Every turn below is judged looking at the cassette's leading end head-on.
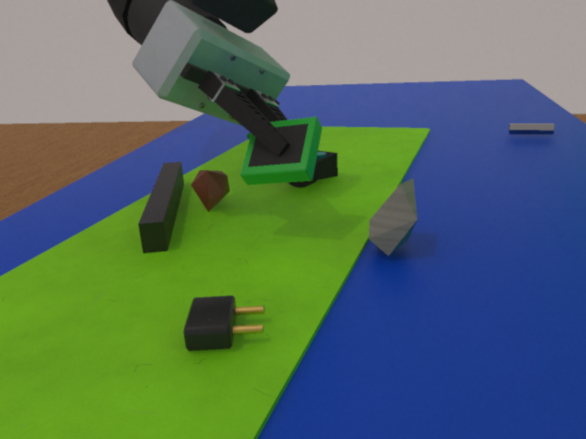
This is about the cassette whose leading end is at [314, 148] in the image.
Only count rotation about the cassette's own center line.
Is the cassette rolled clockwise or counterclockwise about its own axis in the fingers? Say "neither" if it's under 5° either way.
Clockwise
